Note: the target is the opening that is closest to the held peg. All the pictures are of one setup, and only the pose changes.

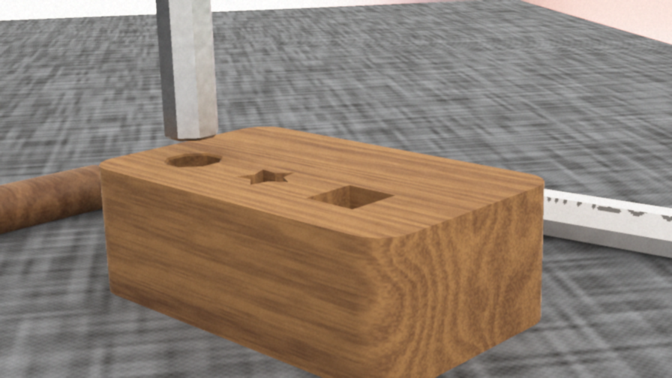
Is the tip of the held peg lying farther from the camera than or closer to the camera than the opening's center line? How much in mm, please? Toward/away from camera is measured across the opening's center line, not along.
0.0 mm

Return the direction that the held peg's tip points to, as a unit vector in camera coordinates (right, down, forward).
[0.03, 0.96, 0.26]

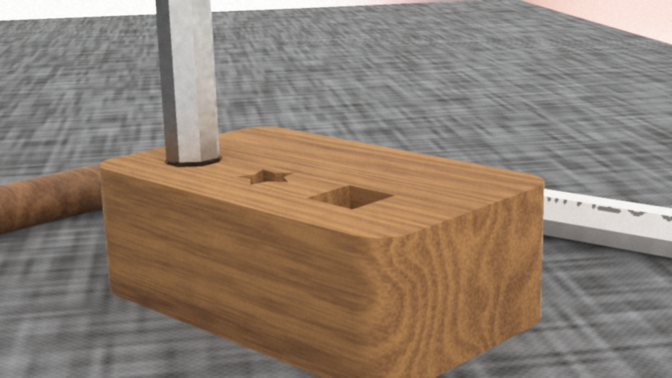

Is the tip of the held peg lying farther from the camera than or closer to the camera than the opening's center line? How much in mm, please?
0.0 mm

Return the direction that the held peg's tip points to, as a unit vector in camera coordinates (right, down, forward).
[0.03, 0.96, 0.26]

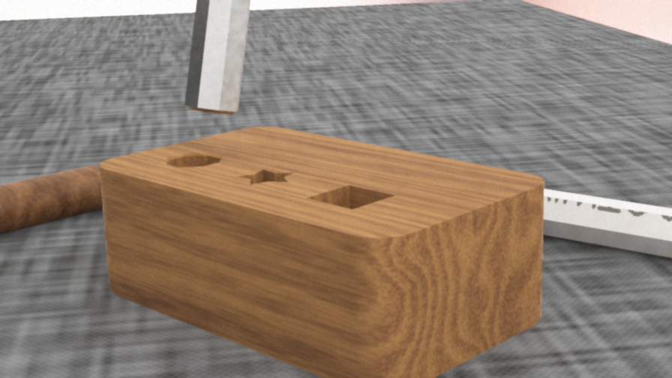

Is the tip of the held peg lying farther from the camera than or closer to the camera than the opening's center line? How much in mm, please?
Farther, 1.2 mm

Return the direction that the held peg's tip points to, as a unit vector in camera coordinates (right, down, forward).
[-0.13, 0.99, 0.10]

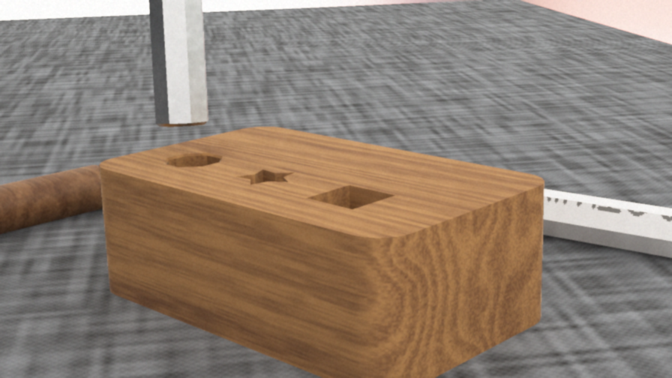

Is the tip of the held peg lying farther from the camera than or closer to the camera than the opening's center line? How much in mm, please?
Farther, 2.6 mm

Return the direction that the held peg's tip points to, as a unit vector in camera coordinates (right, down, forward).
[0.04, 0.99, 0.12]
